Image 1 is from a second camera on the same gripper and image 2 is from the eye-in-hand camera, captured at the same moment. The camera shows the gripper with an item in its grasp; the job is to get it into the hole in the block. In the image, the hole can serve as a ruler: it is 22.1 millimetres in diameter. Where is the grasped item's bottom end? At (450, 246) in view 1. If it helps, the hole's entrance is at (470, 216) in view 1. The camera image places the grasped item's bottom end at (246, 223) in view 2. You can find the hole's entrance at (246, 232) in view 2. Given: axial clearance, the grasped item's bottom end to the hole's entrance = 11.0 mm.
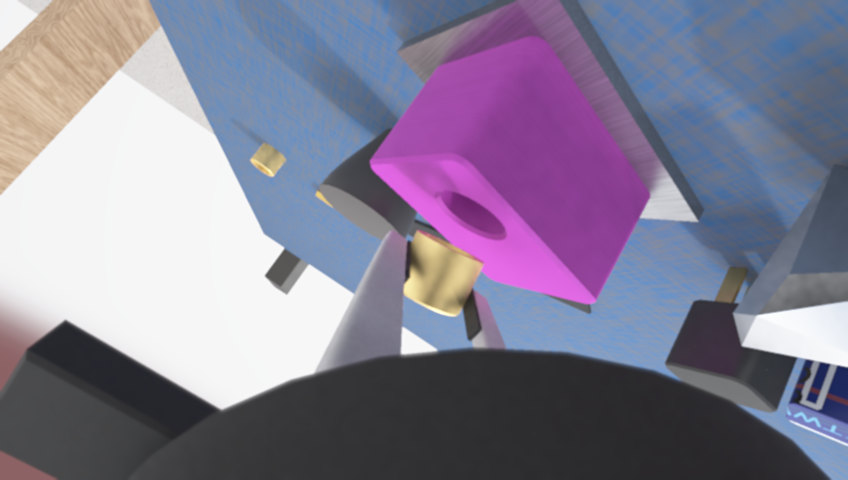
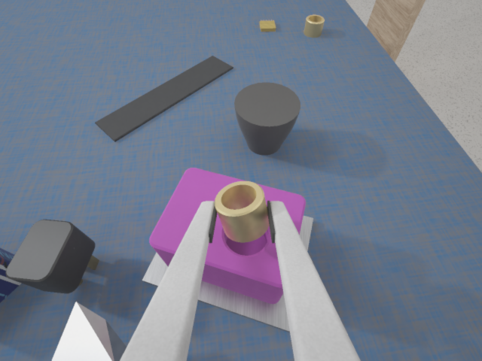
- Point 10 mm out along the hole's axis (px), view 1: (452, 243)
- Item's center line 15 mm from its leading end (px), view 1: (428, 292)
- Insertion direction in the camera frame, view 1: [0.53, -0.81, 0.26]
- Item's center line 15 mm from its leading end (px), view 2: (239, 200)
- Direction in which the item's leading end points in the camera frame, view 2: [0.20, 0.78, 0.60]
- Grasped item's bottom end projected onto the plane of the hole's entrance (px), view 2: (246, 232)
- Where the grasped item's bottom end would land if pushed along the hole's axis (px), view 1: (470, 216)

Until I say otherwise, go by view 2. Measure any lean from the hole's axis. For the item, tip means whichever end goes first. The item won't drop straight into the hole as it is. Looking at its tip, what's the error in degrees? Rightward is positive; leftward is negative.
+12°

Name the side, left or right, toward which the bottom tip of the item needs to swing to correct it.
left

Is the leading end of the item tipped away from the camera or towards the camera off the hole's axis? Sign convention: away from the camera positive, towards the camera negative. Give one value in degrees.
-17

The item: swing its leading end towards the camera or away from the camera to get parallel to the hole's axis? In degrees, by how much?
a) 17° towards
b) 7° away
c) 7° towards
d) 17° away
d
